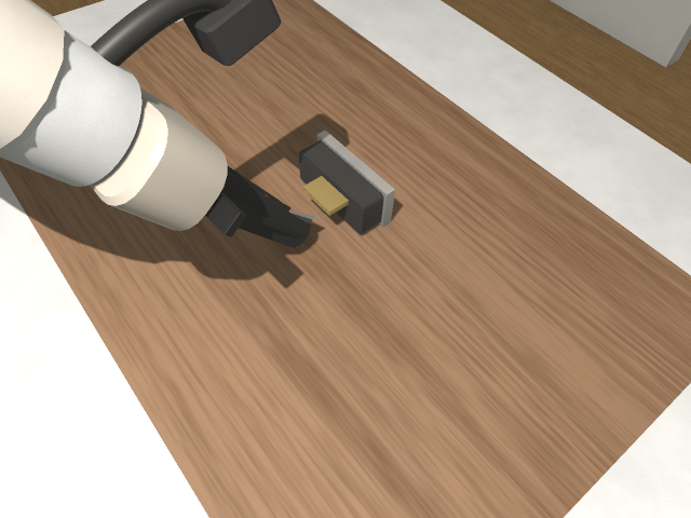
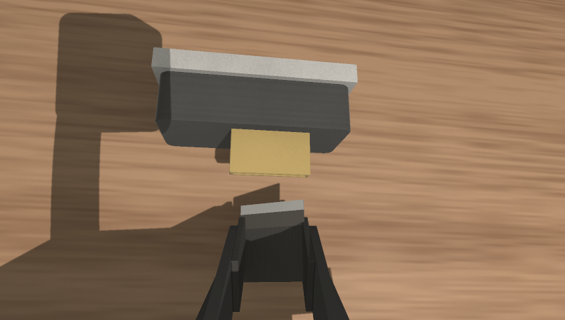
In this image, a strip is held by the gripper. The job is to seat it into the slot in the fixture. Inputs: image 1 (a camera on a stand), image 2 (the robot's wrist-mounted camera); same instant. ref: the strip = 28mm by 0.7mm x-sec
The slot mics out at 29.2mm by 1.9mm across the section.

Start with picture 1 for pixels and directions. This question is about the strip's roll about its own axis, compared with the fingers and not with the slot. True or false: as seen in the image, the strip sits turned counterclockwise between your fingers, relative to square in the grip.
True

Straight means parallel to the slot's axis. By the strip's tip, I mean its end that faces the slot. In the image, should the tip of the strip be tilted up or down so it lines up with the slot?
up

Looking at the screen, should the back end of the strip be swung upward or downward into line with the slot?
downward

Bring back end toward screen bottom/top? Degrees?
Toward screen bottom, 2°

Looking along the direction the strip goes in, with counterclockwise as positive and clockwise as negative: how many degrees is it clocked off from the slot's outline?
31°

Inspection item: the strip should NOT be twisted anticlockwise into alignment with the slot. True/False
True

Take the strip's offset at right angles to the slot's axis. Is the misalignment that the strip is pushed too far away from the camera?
Yes

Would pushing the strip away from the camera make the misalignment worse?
Yes

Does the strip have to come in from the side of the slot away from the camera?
Yes

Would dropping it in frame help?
No

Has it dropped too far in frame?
Yes

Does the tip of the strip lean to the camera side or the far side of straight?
It leans to the far side, by 2°.

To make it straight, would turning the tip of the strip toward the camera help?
Yes

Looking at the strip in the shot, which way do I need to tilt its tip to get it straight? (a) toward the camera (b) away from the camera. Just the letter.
a
